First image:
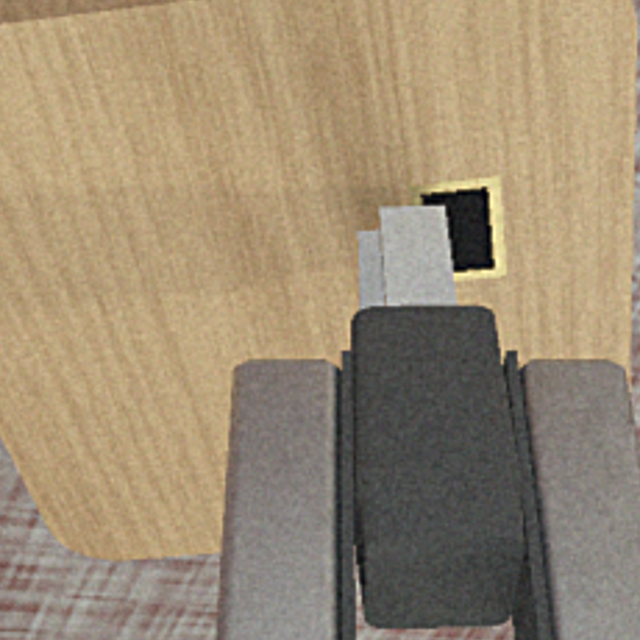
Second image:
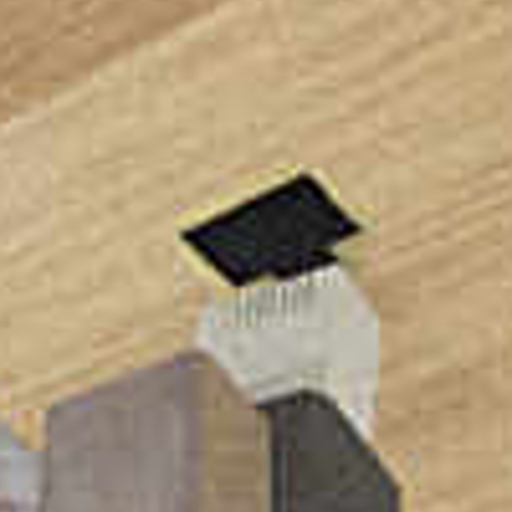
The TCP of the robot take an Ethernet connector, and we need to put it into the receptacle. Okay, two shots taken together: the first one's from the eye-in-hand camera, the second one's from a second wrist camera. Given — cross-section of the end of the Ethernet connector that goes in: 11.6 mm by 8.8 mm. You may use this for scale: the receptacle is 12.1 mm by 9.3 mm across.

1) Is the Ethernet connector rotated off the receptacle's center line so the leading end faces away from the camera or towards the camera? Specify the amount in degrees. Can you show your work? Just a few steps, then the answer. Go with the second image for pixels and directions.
Leading end at (291, 313)
10 mm back along its center line: (278, 413)
If it were straight, that would be at (276, 416)
The difference has a component of 2.9 px towards the camera
At about 9.03 px/mm, that's 2.9 / 9.03 = 0.3 mm
Its back end leans asin(0.3 / 10) = 2° that way, so its leading end points away from the camera
Final answer: Away, 2 degrees
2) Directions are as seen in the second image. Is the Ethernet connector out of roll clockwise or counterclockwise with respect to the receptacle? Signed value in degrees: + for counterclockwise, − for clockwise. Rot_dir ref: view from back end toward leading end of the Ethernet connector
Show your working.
Across its leading end, its midline runs from (223, 335) to (360, 290)
Matched to the receptacle, that would run from (229, 342) to (354, 283)
So it's rolled about 8° clockwise
Final answer: -8
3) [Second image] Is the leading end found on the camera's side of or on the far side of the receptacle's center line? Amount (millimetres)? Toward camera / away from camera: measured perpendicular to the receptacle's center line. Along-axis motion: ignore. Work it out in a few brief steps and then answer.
The second image: leading end at (291, 313), receptacle at (270, 232)
The first image: leading end at (409, 245), receptacle at (458, 232)
Let g be the gap along the axis, d the offset away from the second image's camera, and s the offset to the right in the second image
s ≈ 2.4 mm
In the second image it looks 5.7 mm out along the axis: 0.71 g + 0.7 d - 0.01 s = 5.7
In the first image it looks 0.8 mm out along the axis: 0.68 g - 0.51 d + 0.53 s = 0.8
Solving: g = 3.1 mm, d = 5.0 mm
Final answer: Far side, 5.0 mm
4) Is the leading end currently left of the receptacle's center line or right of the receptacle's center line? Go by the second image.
Right
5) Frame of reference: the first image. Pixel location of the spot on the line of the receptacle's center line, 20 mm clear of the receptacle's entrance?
(475, 373)
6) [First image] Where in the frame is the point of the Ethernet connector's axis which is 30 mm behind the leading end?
(432, 487)
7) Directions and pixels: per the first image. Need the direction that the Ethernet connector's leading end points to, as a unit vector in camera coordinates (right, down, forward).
[-0.02, -0.67, 0.74]
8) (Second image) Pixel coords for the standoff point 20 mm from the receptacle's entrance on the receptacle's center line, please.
(238, 442)
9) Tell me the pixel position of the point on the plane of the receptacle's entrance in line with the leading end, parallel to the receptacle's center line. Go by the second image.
(295, 283)
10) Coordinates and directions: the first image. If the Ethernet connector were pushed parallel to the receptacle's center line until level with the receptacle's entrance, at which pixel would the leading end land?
(408, 225)
